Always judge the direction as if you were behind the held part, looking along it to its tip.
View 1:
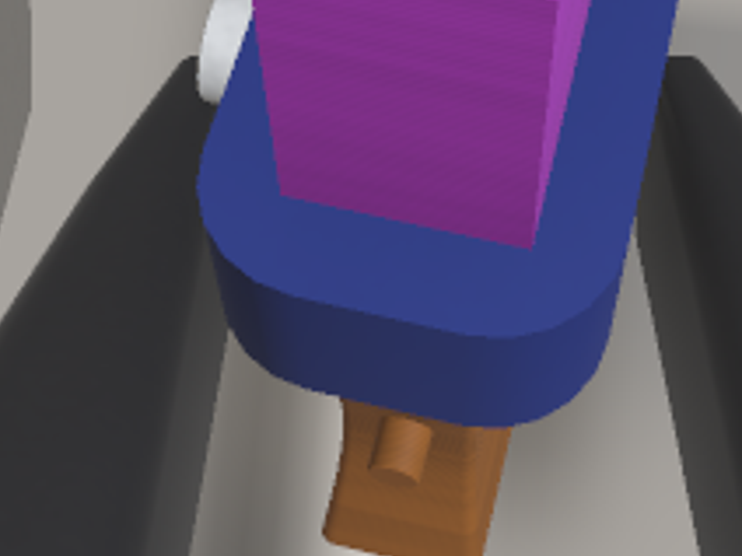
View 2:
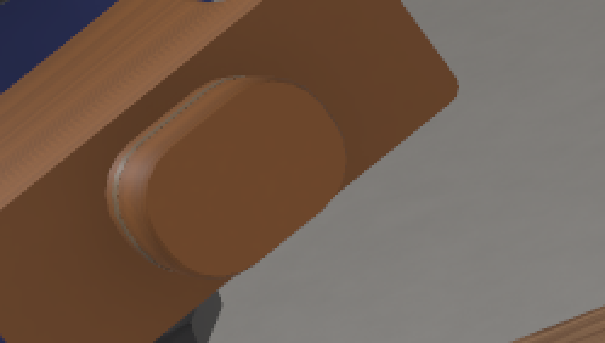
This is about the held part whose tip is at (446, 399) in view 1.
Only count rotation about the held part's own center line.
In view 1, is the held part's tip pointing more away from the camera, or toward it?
away
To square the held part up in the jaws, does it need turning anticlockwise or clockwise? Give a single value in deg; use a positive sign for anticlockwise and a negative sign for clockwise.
13.8
